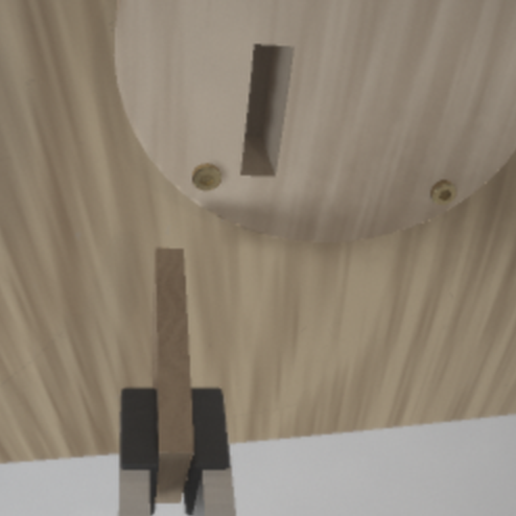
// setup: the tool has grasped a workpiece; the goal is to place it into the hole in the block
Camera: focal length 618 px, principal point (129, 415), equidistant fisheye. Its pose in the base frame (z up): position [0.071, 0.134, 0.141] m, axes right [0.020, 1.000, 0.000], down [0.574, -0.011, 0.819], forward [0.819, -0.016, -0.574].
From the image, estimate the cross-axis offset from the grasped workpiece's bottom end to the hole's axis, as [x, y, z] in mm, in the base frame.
[-40.4, 20.9, 0.0]
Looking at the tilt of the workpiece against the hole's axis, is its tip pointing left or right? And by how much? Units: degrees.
2° right
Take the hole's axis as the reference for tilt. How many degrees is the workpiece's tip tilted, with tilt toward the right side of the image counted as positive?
2°
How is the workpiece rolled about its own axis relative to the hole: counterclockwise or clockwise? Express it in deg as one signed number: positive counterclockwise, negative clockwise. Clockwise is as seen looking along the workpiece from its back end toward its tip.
-1
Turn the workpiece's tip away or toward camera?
away
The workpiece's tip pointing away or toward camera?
toward
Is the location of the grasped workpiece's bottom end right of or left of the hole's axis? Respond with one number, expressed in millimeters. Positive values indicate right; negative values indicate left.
-28.8
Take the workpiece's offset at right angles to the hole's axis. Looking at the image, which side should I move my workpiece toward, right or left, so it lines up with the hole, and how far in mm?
Right, 28.8 mm
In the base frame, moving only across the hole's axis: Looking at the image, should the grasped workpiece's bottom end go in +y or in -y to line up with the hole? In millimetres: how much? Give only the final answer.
20.9 mm +y
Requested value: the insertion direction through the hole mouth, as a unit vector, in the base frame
[0.00, 0.00, -1.00]
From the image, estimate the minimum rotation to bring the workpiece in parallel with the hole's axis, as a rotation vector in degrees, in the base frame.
[-1, -9, 0]
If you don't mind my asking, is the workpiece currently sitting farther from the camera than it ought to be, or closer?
farther
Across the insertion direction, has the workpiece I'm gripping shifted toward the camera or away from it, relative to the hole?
It has shifted away from the camera.
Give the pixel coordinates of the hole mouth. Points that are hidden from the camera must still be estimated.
(266, 114)
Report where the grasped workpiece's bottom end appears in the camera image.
(166, 289)
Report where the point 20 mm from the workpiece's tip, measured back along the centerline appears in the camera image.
(168, 362)
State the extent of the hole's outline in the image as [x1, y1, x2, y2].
[240, 43, 294, 176]
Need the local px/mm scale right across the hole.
4.7
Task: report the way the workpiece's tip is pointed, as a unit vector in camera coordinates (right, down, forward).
[0.01, -0.90, 0.43]
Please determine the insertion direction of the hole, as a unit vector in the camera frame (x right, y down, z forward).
[0.00, -0.82, 0.57]
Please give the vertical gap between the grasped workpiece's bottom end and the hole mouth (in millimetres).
12.5
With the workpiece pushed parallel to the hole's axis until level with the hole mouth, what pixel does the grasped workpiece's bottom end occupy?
(164, 255)
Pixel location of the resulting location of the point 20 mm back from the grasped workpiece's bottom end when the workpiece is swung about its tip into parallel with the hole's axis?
(169, 353)
